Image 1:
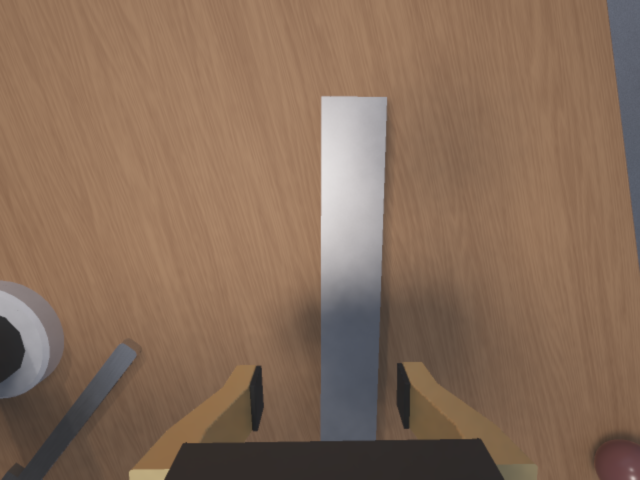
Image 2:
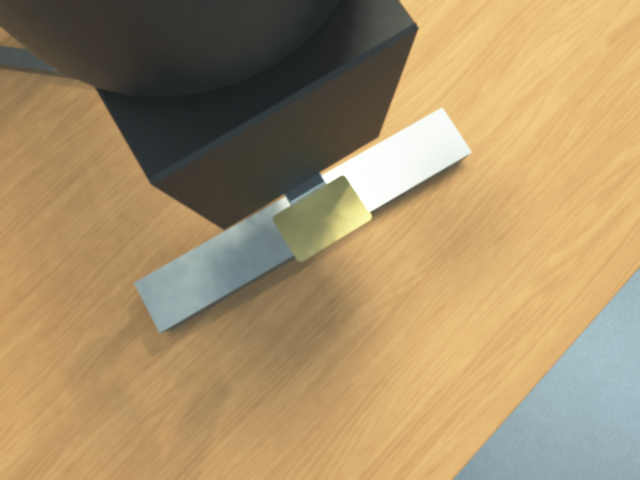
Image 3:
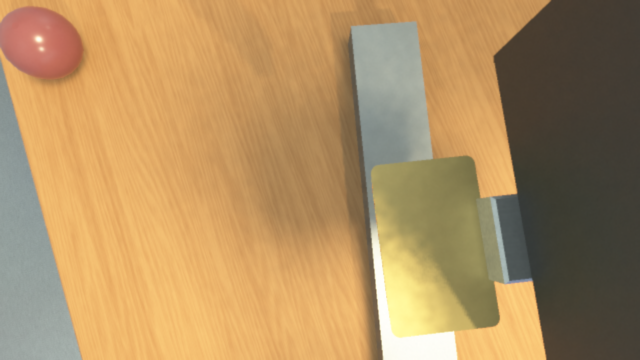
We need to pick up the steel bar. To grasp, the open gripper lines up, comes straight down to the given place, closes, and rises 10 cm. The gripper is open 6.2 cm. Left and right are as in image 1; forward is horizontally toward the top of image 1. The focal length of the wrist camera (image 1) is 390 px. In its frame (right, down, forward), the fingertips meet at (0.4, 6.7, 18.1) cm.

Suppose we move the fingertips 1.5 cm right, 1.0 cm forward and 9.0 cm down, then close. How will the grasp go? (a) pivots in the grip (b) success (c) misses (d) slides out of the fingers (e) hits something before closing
c

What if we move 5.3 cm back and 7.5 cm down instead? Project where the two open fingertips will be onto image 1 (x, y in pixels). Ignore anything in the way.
(282, 397) and (373, 395)

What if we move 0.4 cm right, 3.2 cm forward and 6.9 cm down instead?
(284, 278) and (384, 276)
